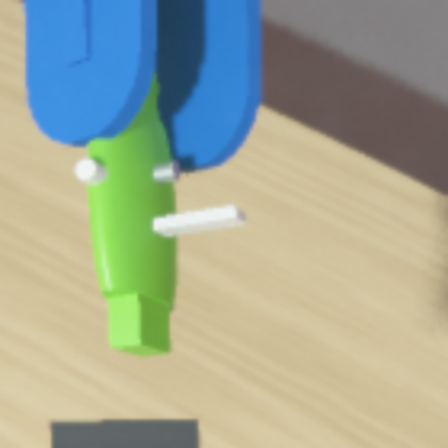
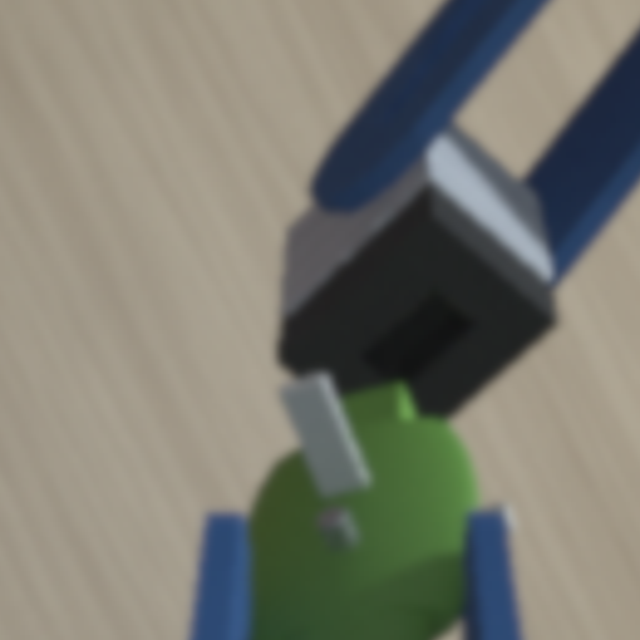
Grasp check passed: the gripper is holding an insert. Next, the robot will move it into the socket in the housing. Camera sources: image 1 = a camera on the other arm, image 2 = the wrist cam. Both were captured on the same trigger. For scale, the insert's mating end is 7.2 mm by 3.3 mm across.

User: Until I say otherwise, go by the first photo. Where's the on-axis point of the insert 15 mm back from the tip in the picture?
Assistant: [134, 207]
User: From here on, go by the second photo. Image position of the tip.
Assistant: [362, 411]
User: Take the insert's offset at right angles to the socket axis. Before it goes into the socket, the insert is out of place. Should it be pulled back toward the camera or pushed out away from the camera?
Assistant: Pulled back
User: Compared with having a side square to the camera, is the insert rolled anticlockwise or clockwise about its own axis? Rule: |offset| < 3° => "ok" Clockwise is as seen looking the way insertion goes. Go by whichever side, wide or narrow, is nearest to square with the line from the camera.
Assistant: Anticlockwise
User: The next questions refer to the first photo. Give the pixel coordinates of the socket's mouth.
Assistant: [121, 425]
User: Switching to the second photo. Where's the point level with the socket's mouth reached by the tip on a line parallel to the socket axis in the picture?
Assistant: [362, 358]
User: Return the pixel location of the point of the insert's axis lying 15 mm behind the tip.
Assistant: [357, 541]
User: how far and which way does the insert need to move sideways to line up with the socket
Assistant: 4 mm right
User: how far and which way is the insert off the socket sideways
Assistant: 4 mm left
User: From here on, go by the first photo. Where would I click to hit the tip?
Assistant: [141, 350]
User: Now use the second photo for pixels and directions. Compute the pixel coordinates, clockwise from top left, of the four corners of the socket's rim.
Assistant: [359, 360], [434, 291], [475, 326], [400, 393]
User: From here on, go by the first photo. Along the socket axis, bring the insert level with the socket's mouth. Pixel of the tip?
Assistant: [142, 427]
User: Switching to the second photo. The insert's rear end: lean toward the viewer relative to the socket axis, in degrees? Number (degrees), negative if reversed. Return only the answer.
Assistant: -3
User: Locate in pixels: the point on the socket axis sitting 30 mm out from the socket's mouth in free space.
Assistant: [428, 582]
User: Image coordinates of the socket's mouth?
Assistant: [417, 343]
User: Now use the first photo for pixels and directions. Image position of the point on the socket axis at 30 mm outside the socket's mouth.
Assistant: [116, 126]
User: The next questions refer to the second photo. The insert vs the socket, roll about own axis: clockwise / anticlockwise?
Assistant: Clockwise
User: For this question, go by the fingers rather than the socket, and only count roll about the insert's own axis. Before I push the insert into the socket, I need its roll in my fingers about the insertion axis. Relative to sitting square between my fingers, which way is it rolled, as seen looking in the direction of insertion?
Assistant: Counterclockwise
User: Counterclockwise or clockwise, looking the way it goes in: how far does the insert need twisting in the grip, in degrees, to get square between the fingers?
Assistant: clockwise, 18 degrees
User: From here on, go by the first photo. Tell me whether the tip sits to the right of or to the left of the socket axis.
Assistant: Right
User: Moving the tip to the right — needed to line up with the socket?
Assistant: No
